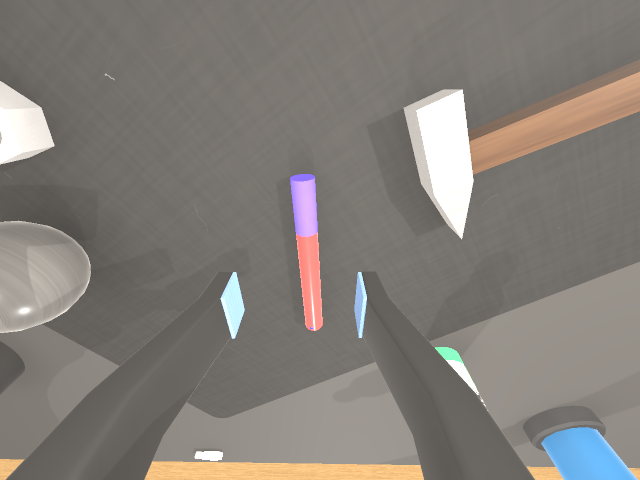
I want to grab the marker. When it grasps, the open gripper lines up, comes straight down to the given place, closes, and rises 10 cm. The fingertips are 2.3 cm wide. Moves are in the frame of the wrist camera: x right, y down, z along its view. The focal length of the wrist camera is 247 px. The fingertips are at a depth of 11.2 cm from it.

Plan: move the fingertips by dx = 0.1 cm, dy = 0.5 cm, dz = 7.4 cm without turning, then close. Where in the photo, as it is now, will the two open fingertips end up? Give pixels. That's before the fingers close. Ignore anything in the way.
(273, 277) and (343, 277)

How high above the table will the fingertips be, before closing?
2.2 cm

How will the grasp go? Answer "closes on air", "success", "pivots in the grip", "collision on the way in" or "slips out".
closes on air
